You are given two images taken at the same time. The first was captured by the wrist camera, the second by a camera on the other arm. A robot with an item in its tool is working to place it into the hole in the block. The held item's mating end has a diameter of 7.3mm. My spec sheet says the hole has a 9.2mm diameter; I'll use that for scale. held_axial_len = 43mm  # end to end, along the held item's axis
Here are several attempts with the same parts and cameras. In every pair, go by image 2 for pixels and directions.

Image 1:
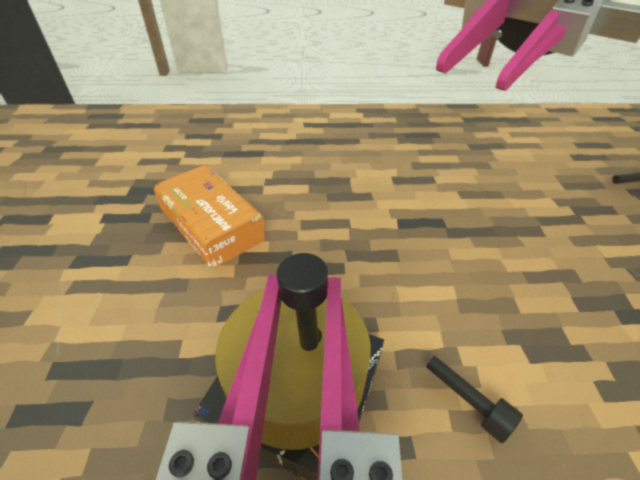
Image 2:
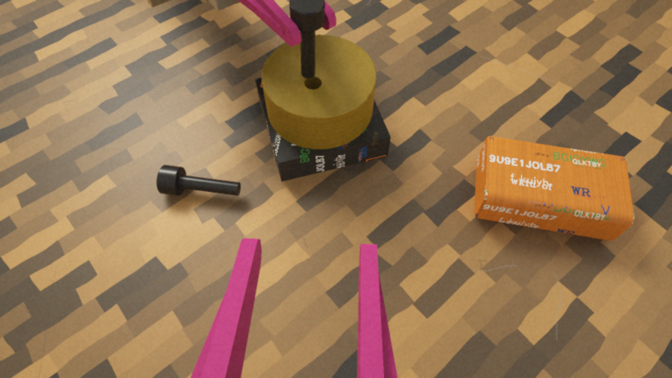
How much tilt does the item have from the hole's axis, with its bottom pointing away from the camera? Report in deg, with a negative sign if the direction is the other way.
-1
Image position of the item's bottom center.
(308, 73)
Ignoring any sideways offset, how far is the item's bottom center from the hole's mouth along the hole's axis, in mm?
2.9 mm

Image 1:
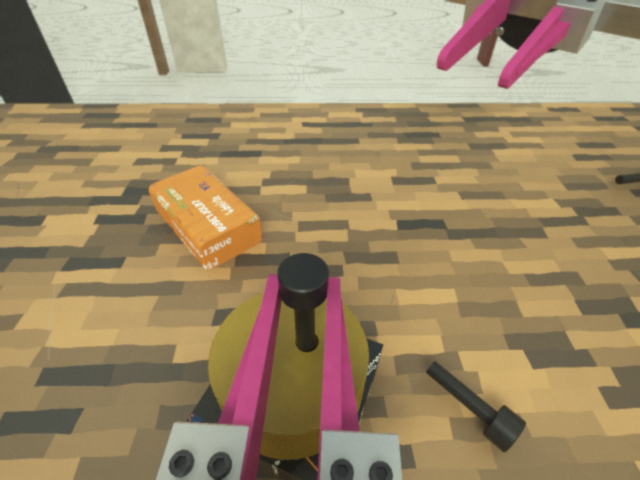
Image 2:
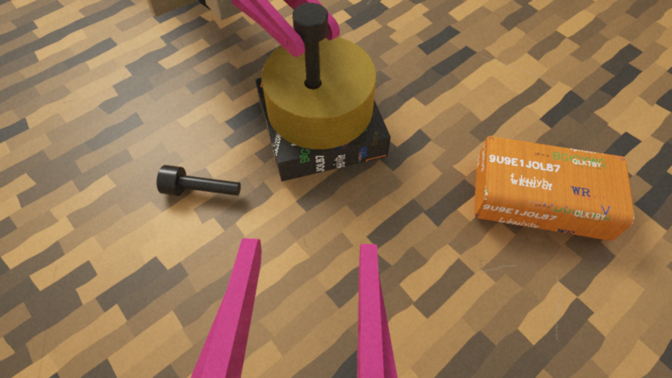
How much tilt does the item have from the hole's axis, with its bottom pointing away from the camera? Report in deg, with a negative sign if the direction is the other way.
0
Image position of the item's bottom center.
(313, 81)
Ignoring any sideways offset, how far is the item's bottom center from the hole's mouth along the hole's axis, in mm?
0.2 mm

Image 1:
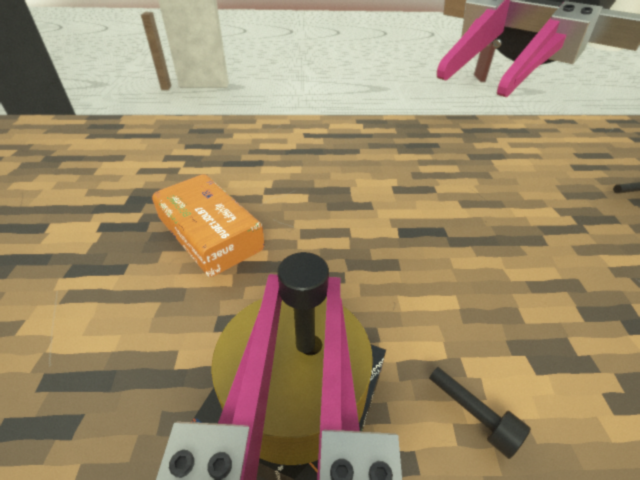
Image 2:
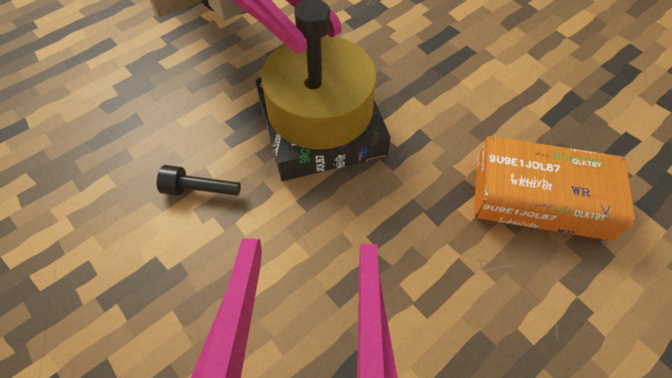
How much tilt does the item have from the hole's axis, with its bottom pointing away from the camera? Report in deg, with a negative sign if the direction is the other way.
0
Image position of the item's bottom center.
(315, 78)
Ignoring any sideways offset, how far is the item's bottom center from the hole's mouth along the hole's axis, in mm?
1.3 mm
